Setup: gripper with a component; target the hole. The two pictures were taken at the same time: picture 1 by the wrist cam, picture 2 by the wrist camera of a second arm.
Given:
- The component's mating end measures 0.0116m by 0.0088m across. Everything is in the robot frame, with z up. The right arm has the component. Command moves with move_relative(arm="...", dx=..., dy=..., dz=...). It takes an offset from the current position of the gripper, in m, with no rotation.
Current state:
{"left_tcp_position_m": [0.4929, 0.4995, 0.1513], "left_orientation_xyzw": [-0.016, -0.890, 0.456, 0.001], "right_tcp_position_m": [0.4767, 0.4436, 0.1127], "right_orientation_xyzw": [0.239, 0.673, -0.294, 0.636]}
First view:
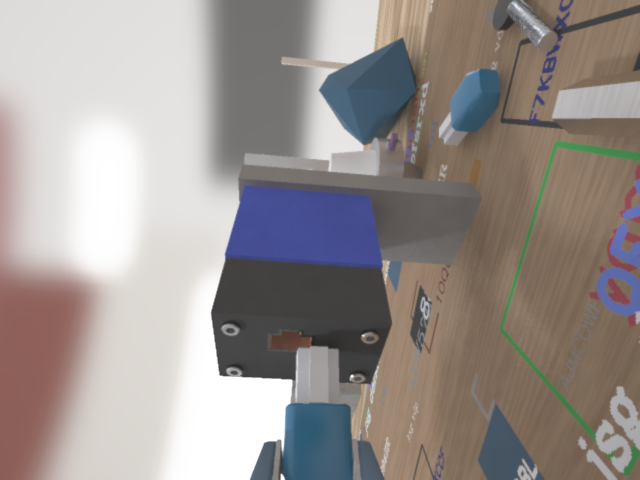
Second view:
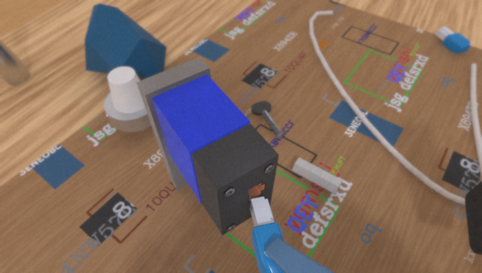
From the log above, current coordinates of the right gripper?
[0.4767, 0.4436, 0.1127]

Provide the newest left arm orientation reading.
[-0.016, -0.890, 0.456, 0.001]

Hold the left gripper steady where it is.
move_relative(arm="left", dx=0.0000, dy=0.0000, dz=0.0000)
